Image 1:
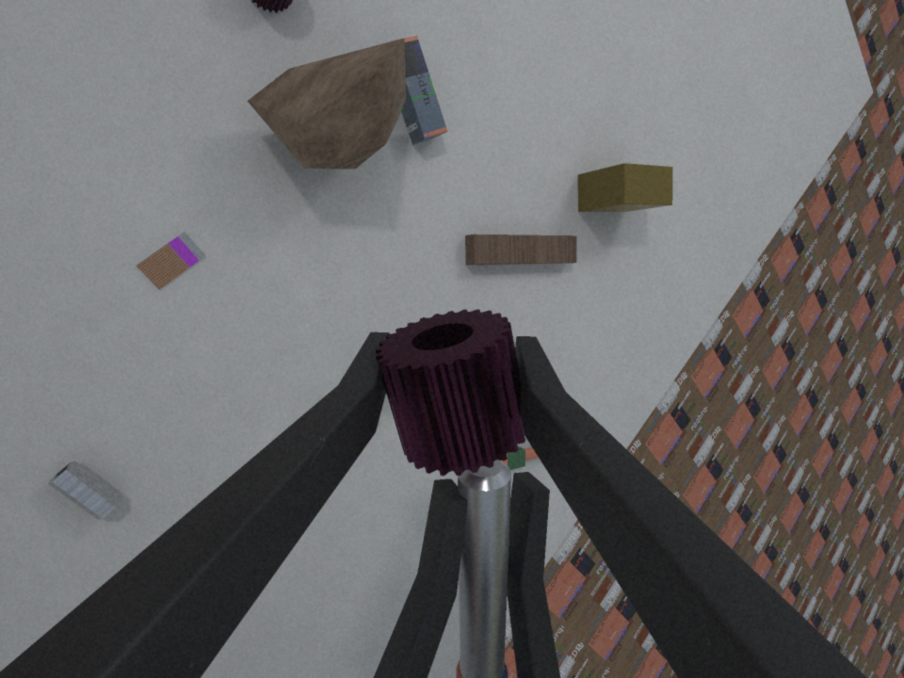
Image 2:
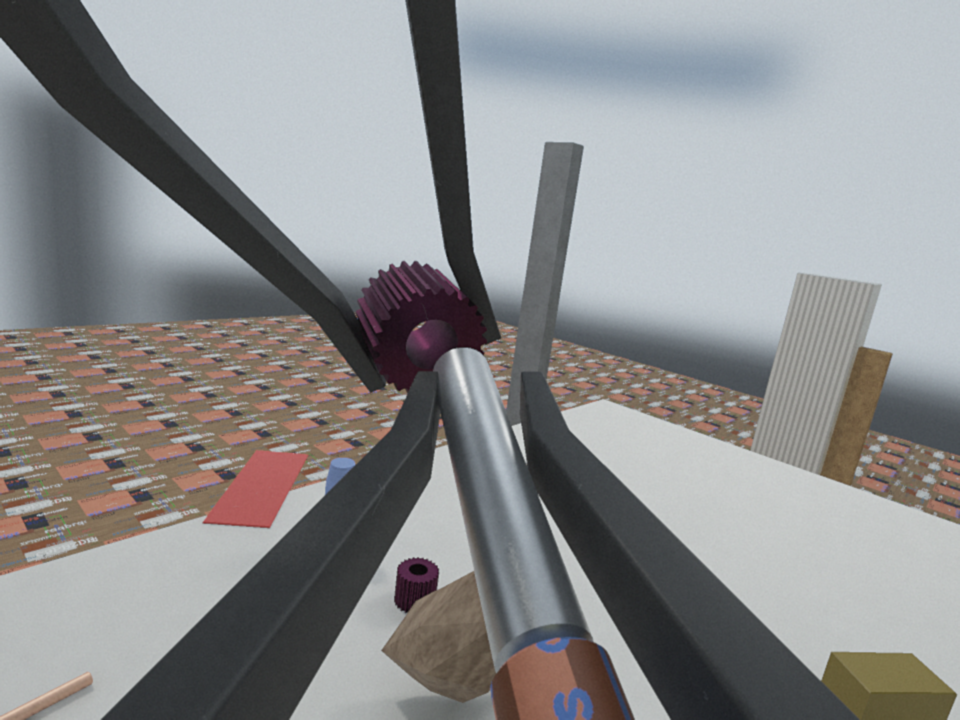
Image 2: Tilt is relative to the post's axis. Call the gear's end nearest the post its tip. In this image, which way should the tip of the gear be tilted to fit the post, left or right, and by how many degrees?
Left, 11 degrees

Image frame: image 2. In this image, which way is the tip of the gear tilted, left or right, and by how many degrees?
Right, 11 degrees

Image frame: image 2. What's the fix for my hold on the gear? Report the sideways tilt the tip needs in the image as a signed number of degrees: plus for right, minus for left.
-11°

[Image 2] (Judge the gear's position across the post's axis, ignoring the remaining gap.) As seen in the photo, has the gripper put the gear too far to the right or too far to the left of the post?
It has put it too far to the left.

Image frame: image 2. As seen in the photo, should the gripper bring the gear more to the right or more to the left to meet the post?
It should bring it more to the right.

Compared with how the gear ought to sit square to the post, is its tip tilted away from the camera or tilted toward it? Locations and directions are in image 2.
Toward it

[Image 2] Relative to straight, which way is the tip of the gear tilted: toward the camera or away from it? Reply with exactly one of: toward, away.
toward

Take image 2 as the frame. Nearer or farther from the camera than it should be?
nearer
